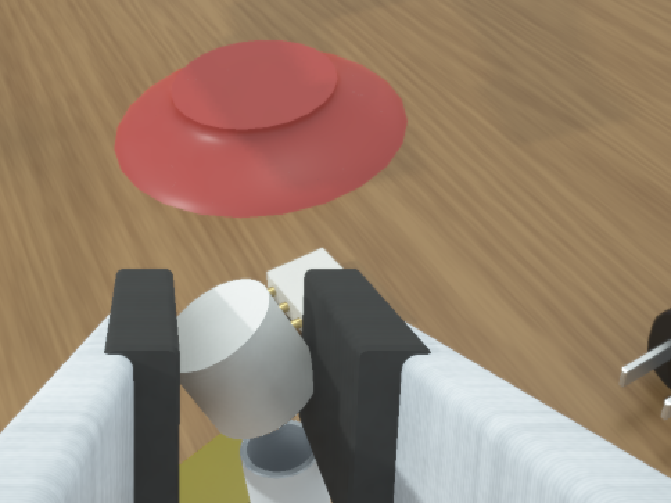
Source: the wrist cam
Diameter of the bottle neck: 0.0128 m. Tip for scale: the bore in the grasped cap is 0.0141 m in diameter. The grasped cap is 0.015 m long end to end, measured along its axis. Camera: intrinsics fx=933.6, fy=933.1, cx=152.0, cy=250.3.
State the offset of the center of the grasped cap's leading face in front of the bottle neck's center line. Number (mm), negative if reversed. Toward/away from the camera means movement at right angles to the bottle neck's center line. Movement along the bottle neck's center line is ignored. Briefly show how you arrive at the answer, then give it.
Leading end at (265, 392), bottle neck at (279, 446)
Gap along the axis ≈ 10.7 mm
Pushed straight on, it lands at (275, 442)
Its miss has a component of 4.5 px away from the viewer
Scale that way ≈ 4.53 px/mm
Offset = 4.5 / 4.53 = 1.0 mm
So: -1.0

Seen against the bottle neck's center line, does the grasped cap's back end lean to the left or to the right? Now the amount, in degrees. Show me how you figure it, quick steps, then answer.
Leading end at (265, 392)
10 mm back along its center line: (231, 347)
If it were straight, that would be at (255, 341)
The difference has a component of 25.0 px to the left
At about 6.82 px/mm, that's 25.0 / 6.82 = 3.7 mm
Its back end leans asin(3.7 / 10) = 22° that way, so its leading end points to the right
So: left, 22 deg

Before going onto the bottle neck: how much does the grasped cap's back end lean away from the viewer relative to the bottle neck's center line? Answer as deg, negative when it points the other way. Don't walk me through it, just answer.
2
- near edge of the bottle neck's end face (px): (285, 476)
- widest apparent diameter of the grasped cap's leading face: 121 px
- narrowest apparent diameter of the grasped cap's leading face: 72 px
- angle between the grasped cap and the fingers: 76 deg
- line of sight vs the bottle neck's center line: 46 deg
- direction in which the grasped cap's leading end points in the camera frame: [0.56, 0.72, 0.42]
